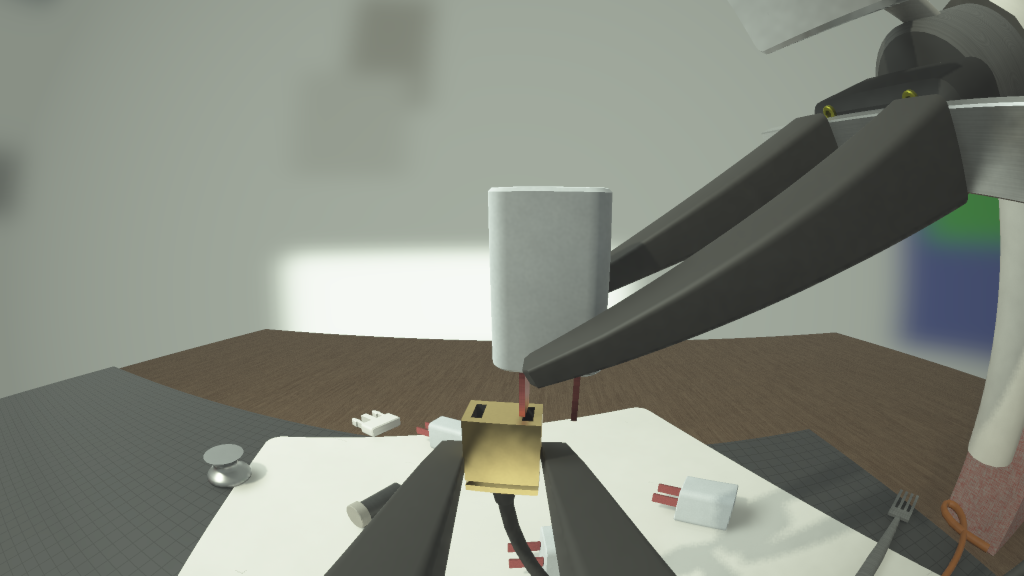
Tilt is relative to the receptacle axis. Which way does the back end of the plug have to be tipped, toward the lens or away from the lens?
Away from the lens
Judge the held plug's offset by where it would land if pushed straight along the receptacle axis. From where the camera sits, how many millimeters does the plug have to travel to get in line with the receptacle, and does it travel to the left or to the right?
11.5 mm, to the left
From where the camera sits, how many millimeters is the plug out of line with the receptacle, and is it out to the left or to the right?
11.5 mm, to the right
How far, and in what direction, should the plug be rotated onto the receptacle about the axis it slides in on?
5 degrees counterclockwise
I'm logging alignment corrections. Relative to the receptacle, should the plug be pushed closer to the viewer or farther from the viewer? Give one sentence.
It should be pushed farther from the viewer.
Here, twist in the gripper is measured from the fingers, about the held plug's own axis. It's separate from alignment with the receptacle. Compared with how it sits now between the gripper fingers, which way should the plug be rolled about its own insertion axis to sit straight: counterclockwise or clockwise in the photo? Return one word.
counterclockwise
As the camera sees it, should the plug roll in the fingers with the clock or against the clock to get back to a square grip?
against the clock
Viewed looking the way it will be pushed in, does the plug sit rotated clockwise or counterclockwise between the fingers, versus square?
clockwise
